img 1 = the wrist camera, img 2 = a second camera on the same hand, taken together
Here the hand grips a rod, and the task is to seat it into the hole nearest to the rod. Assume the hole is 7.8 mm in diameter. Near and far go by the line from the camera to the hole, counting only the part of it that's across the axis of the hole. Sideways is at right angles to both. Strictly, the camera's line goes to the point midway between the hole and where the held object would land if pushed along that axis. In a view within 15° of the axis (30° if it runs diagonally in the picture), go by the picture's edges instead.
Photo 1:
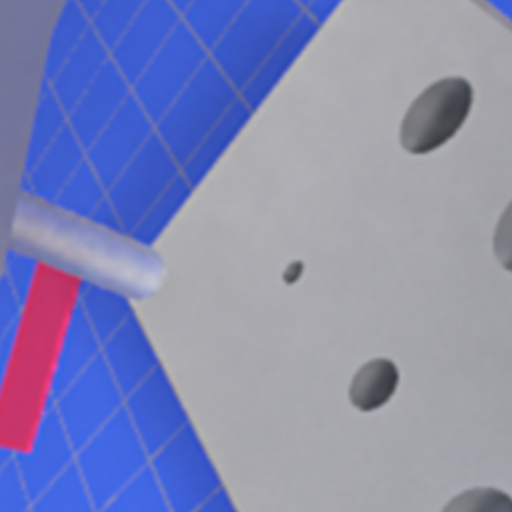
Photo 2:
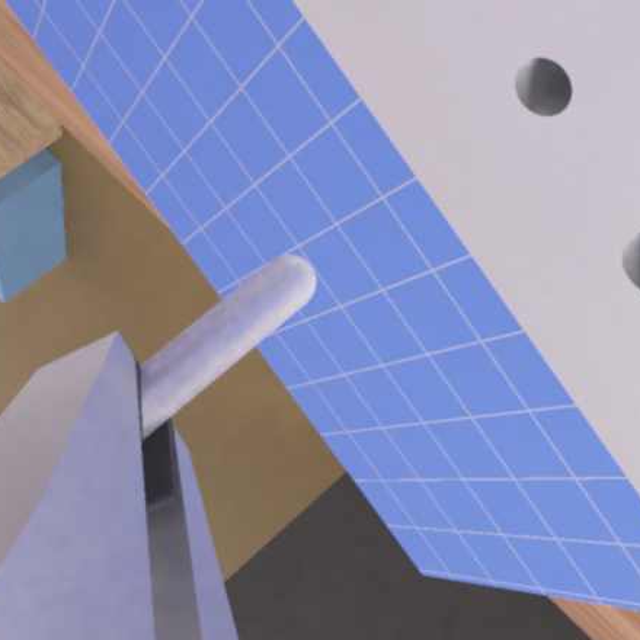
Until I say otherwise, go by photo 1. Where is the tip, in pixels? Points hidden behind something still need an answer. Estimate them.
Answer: (158, 280)
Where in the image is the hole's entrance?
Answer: (373, 384)
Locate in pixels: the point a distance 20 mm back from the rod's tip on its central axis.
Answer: (25, 223)
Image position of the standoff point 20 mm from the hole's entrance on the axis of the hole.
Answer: (279, 340)
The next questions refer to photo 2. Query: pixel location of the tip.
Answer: (306, 267)
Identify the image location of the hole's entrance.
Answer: (542, 87)
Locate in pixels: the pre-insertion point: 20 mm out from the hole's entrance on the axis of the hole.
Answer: (437, 173)
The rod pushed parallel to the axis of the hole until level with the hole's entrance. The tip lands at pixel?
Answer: (537, 80)
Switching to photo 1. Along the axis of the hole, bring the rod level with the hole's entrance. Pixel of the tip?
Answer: (369, 380)
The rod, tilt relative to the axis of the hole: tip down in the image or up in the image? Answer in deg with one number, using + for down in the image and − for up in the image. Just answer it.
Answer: -2
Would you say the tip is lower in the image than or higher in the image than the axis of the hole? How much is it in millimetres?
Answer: 0 mm
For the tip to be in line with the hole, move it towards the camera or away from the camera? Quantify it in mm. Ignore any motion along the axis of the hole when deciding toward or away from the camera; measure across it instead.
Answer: Towards, 1 mm
